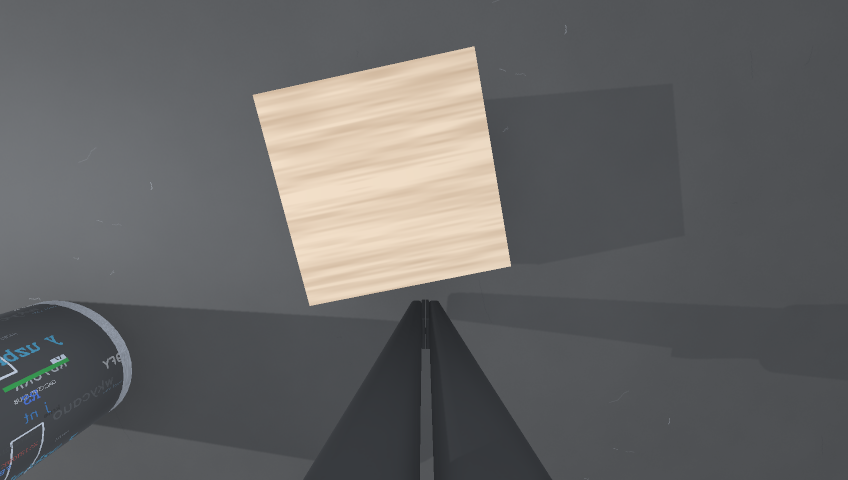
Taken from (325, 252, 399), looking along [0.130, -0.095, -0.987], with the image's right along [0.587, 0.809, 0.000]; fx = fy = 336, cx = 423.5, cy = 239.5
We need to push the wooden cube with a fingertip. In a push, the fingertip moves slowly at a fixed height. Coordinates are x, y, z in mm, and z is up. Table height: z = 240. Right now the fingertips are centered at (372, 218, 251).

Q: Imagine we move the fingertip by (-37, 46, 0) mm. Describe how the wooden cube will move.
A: It slides, and turns counterclockwise by about 25° (seen from above).
